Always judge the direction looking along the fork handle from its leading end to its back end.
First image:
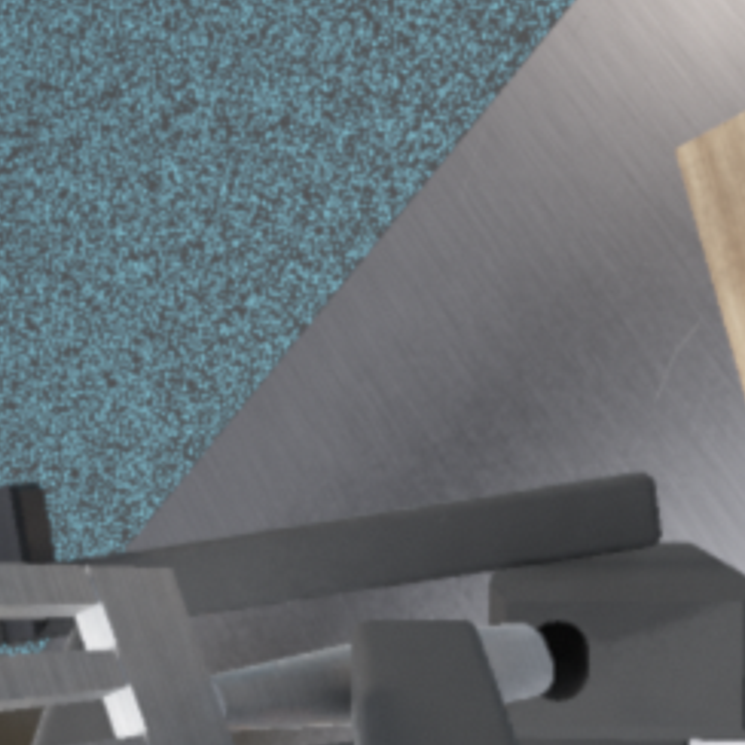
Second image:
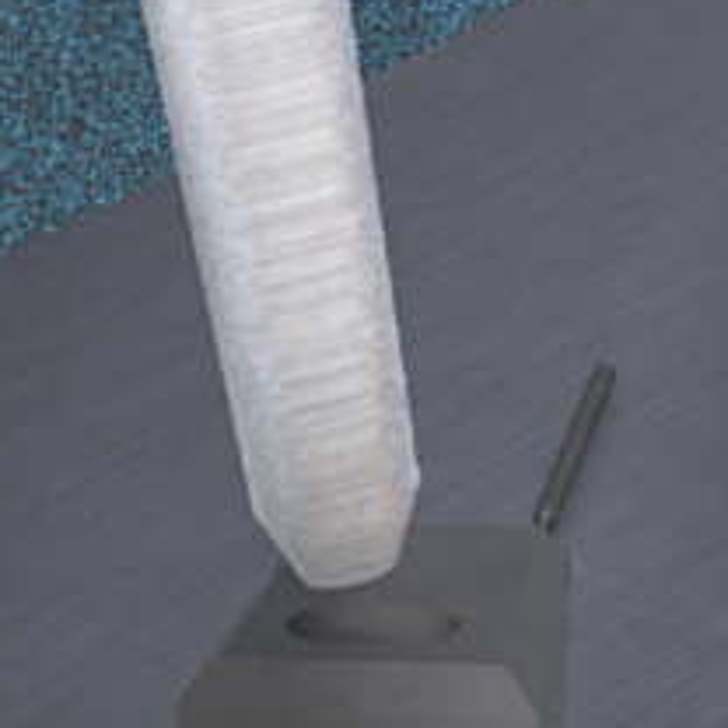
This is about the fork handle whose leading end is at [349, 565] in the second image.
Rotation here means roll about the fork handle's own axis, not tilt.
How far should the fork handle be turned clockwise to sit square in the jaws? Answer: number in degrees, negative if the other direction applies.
-21.4

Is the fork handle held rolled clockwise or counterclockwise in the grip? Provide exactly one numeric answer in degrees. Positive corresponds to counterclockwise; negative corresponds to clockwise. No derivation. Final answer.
-21.4
